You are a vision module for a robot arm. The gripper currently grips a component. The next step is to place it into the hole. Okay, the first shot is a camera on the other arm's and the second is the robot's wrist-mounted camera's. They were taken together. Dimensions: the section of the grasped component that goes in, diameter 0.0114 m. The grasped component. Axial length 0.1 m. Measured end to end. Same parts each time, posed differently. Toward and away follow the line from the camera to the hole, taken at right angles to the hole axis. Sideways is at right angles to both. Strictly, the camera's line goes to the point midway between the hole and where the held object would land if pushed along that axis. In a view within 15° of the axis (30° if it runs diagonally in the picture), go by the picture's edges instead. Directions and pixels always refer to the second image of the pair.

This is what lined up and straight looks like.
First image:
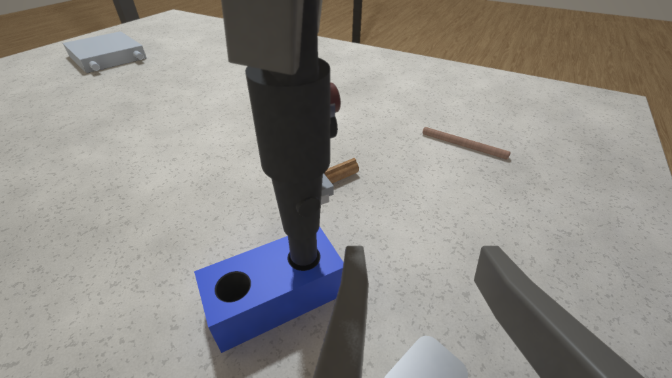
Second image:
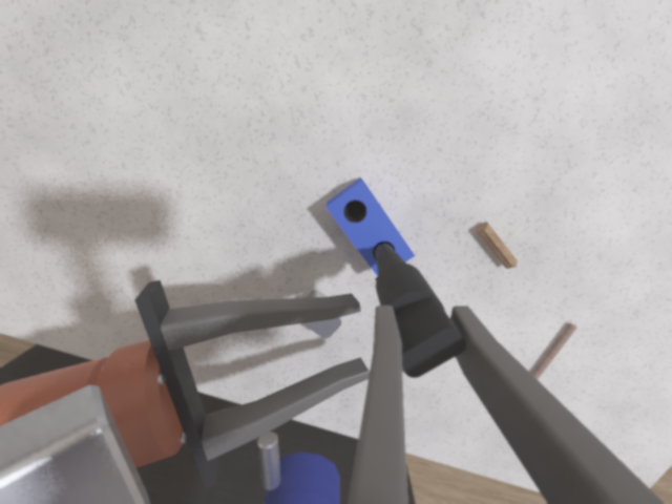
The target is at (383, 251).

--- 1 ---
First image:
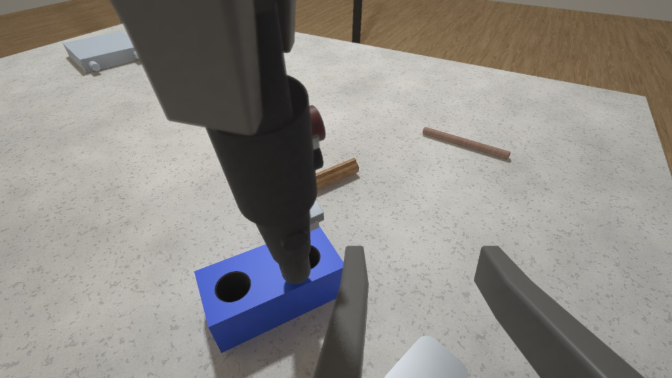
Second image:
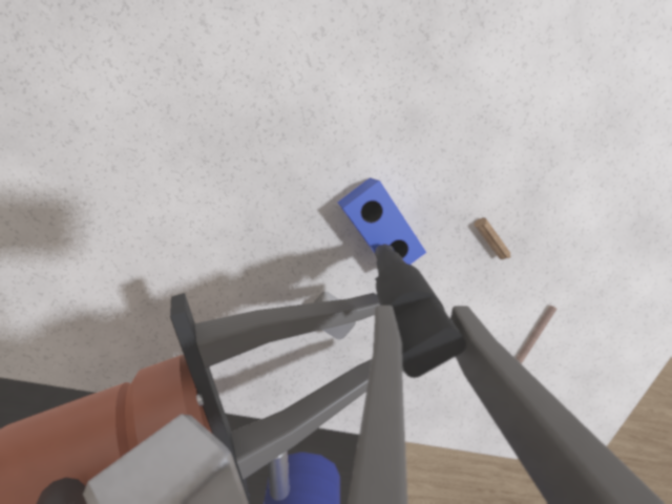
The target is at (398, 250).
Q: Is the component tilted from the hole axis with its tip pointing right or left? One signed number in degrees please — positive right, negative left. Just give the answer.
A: +9
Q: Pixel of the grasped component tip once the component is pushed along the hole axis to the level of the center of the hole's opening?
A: (381, 250)

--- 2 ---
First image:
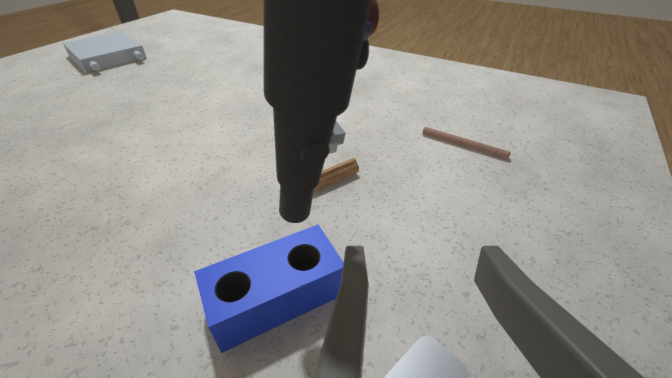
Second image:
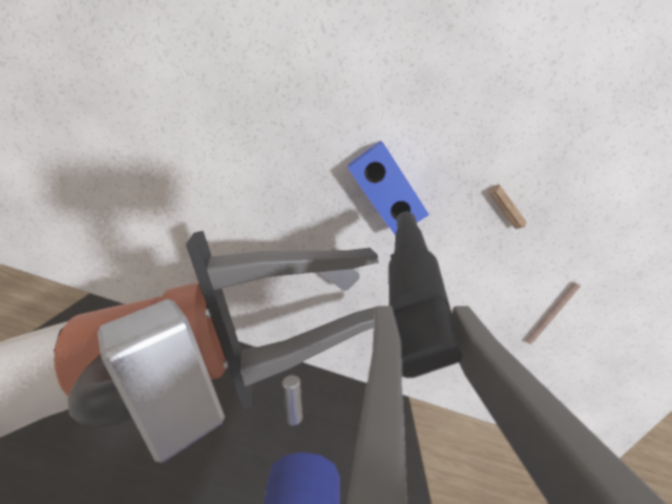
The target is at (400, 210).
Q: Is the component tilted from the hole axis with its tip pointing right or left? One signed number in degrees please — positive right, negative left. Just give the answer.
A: +9
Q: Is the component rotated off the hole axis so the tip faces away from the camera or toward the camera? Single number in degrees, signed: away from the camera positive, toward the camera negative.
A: -5
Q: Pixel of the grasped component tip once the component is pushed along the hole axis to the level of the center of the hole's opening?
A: (399, 208)

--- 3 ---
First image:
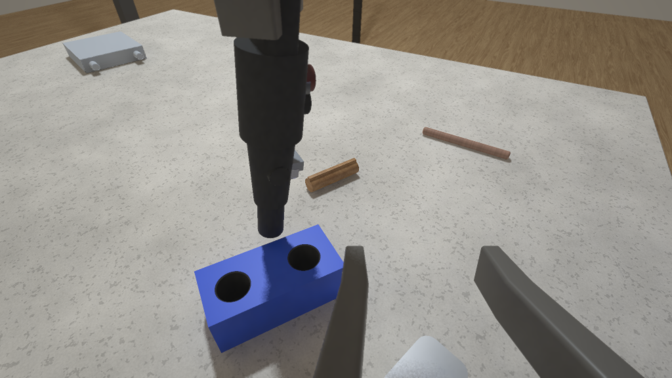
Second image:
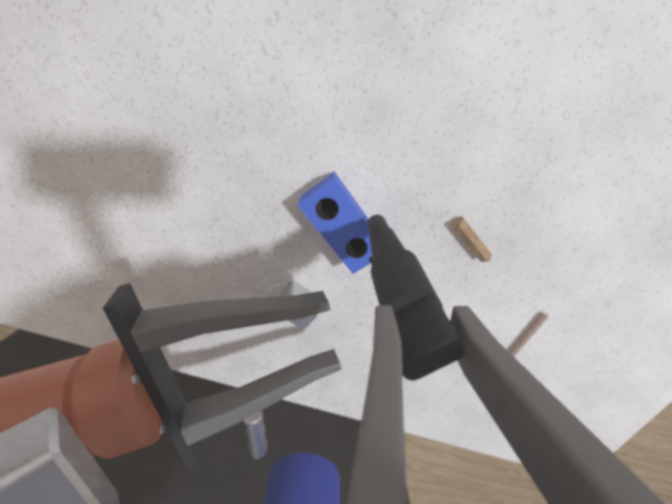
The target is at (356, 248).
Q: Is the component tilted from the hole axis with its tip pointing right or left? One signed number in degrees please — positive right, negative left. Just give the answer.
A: -2
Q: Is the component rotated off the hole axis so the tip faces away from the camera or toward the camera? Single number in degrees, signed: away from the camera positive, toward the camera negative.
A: -7
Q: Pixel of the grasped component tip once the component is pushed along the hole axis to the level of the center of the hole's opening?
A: (375, 221)

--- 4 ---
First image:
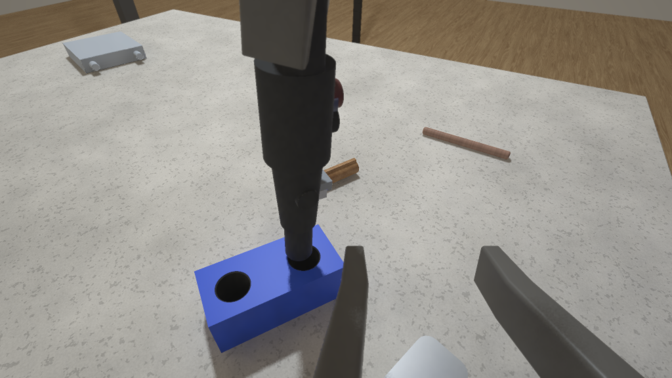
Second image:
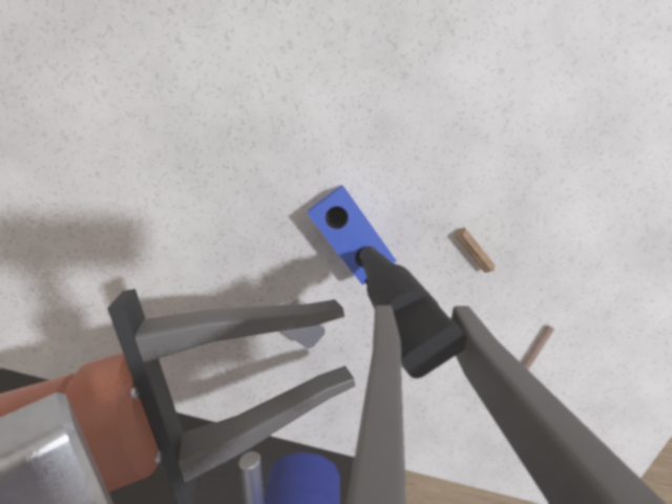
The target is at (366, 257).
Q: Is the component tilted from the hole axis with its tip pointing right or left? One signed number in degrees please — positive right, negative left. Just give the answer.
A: -1
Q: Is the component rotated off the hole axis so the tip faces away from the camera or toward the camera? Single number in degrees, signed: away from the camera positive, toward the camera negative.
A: -3
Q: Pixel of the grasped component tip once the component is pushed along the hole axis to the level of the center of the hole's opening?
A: (368, 253)
